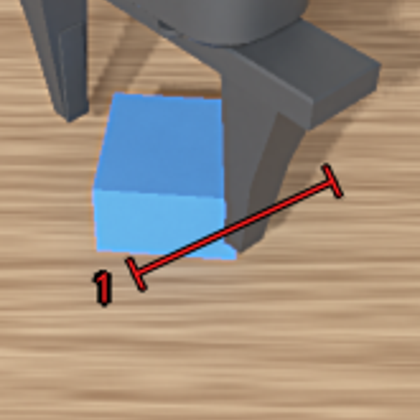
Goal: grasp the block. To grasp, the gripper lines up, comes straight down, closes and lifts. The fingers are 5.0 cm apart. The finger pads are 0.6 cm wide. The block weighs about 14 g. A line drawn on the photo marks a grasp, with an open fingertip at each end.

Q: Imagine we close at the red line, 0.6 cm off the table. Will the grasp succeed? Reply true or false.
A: false
